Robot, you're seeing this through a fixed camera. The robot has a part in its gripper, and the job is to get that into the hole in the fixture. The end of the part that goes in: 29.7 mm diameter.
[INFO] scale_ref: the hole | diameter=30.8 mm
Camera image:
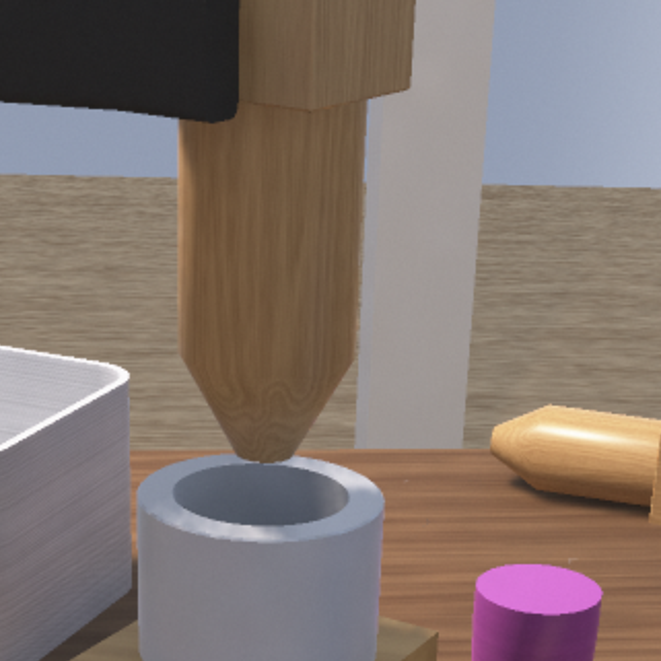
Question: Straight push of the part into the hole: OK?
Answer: Yes. It's lined up and straight, so guide it straight in.
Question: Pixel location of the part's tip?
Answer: (264, 453)
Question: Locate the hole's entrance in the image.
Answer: (261, 493)
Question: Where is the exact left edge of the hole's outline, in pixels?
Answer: (172, 490)
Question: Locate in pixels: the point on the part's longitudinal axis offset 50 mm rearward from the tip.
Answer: (271, 153)
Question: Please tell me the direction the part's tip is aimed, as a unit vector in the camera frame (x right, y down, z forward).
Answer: [-0.06, 0.88, 0.46]
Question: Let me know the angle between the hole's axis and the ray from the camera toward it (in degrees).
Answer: 70°
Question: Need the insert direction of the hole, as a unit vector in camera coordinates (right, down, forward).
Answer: [-0.05, 0.88, 0.47]
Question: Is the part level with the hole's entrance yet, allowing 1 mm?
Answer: no
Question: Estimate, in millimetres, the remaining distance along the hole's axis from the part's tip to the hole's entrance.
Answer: 7.5 mm
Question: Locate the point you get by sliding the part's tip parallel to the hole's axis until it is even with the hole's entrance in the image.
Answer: (263, 494)
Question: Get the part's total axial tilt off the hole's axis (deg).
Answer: 0°
